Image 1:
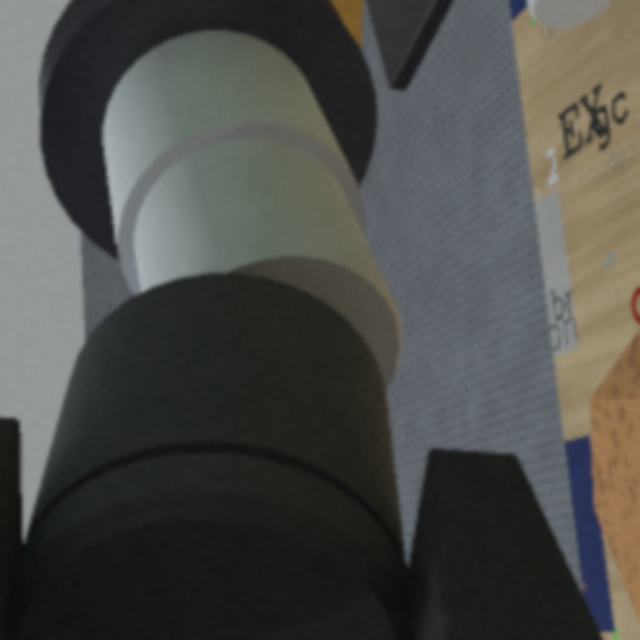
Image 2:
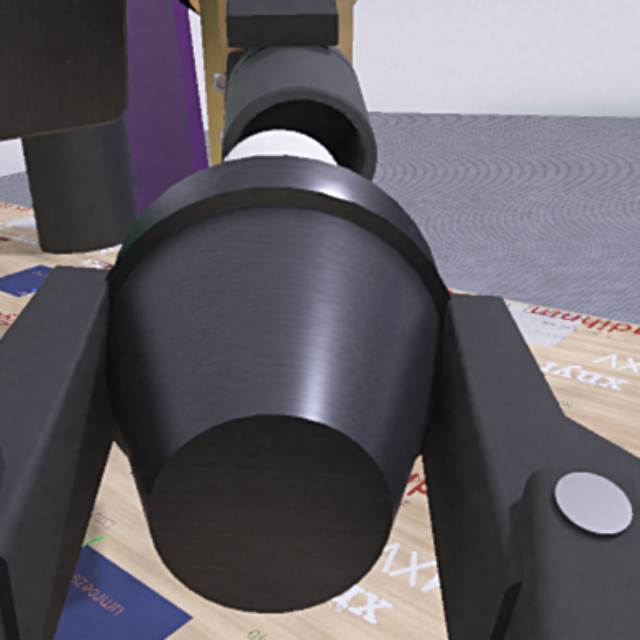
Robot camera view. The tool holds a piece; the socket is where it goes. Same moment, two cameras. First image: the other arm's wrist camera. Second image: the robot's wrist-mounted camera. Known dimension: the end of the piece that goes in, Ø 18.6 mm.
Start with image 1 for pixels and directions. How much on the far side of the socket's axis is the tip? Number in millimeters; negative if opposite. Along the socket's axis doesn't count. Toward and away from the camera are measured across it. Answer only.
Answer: -3
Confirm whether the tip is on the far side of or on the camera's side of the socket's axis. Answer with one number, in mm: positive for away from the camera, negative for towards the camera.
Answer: -3
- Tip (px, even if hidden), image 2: (279,190)
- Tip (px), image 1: (281,361)
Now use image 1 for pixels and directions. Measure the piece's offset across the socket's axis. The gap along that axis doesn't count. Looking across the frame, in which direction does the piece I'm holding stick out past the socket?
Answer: To the right.
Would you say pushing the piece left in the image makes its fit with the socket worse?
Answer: No
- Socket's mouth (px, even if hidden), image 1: (227,410)
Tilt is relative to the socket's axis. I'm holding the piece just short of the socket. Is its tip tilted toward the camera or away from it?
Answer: Away from the camera.
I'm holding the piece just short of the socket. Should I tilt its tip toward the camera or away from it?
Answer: Toward the camera.
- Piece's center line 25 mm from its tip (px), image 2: (277,256)
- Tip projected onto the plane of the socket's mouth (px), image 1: (281,378)
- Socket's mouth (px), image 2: (300,161)
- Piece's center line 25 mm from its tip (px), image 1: (233,204)
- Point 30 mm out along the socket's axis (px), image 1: (241,227)
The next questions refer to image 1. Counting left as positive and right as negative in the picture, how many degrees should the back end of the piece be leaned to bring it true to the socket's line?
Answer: -10.3°
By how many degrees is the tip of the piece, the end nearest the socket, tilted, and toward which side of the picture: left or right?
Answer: 10.3° to the right
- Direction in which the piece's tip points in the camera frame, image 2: [-0.04, -0.33, 0.94]
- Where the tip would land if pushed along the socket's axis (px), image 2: (279,183)
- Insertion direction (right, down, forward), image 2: [-0.07, -0.50, 0.86]
